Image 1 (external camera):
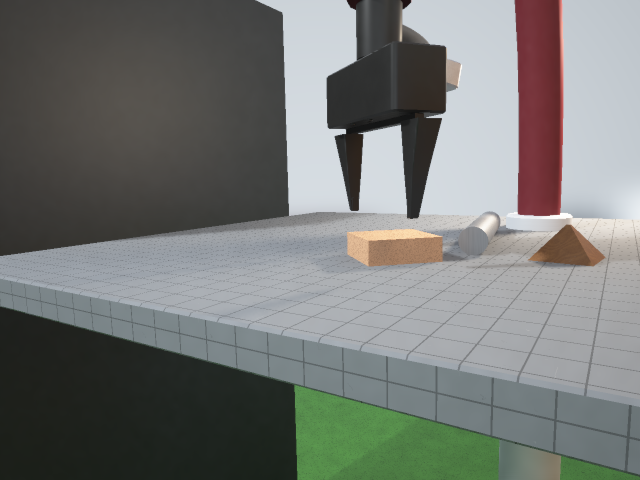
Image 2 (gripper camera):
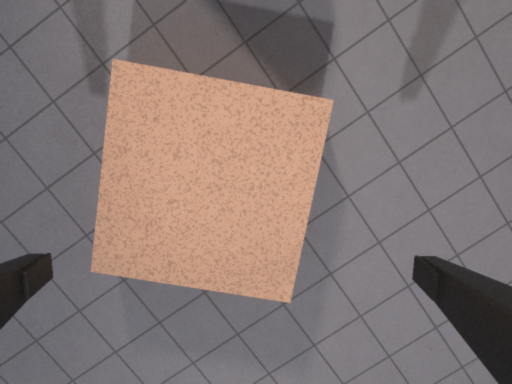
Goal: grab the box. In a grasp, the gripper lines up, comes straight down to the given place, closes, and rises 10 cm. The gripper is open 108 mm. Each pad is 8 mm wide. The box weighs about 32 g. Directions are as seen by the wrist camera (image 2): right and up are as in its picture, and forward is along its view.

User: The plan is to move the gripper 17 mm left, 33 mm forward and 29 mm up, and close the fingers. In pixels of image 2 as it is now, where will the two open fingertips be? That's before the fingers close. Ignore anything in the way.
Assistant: [51, 172] and [335, 175]

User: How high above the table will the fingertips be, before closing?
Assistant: 7 mm

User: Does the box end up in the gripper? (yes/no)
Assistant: yes

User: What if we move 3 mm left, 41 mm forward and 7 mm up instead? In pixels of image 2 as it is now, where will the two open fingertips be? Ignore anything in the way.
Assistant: [97, 230] and [366, 232]
